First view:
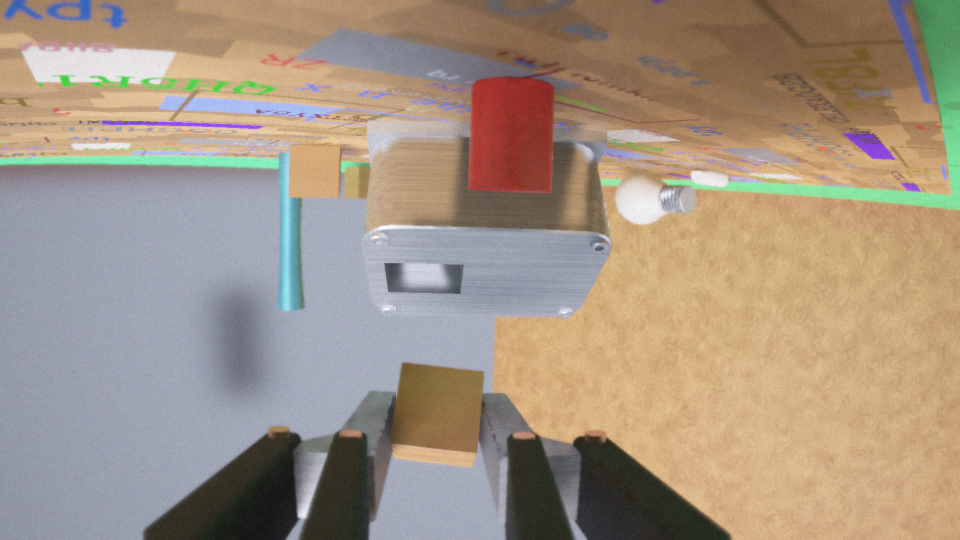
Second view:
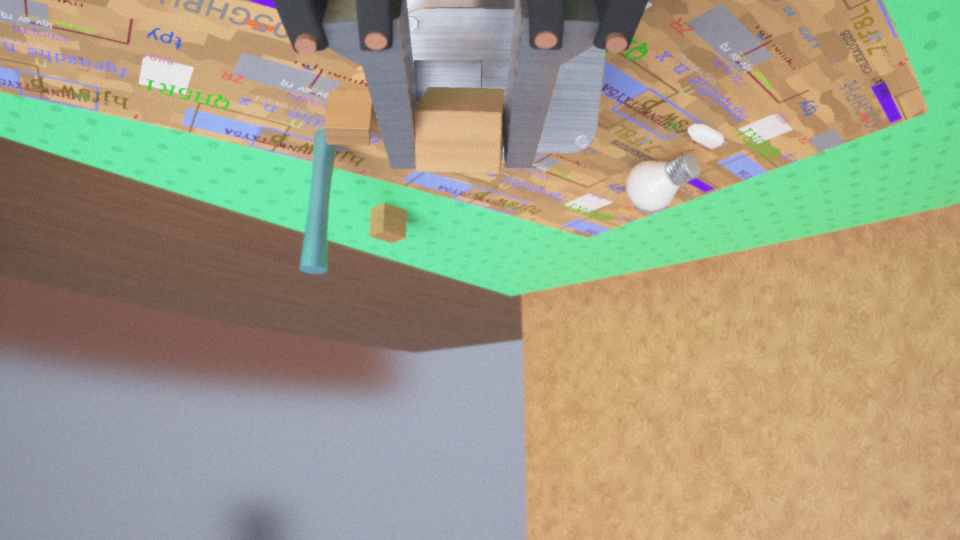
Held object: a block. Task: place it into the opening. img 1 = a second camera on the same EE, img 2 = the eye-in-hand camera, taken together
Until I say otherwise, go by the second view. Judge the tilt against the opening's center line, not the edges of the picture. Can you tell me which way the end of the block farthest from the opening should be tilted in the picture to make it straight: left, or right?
Right
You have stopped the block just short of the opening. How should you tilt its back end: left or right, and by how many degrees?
Right, 6°
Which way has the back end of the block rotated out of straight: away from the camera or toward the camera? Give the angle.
Toward the camera, 2°
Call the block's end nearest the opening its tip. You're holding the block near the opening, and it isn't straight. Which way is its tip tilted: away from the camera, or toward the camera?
away
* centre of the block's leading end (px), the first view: (442, 377)
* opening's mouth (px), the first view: (424, 279)
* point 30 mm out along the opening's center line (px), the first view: (421, 367)
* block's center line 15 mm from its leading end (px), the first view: (436, 426)
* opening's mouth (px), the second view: (448, 84)
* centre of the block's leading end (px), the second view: (466, 115)
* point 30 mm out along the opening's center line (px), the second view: (445, 112)
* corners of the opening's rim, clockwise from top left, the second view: (413, 59), (482, 59), (481, 109), (415, 109)
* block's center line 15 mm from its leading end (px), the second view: (461, 131)
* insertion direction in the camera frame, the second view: [-0.03, -0.59, 0.81]
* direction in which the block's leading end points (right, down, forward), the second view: [0.08, -0.56, 0.82]
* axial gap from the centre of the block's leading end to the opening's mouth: 33 mm
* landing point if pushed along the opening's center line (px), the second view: (465, 84)
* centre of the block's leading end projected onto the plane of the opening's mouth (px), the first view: (443, 279)
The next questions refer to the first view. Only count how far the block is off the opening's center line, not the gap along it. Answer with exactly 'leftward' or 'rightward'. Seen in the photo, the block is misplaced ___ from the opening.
rightward
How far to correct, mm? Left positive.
6 mm
